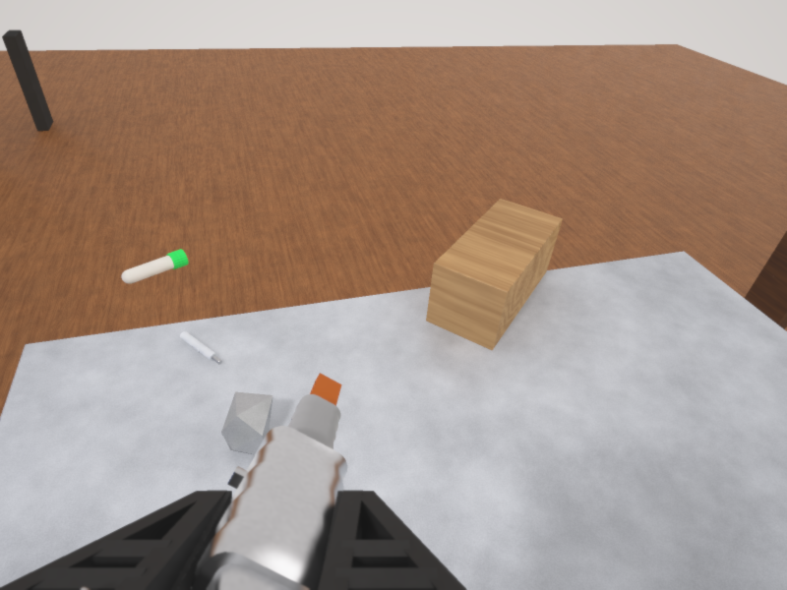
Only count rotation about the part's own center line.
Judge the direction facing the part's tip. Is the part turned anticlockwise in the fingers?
yes
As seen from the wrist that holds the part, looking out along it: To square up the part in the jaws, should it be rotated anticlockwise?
yes
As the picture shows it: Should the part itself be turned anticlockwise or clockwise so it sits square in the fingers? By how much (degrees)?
anticlockwise, 30°
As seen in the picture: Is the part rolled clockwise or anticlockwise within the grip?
clockwise
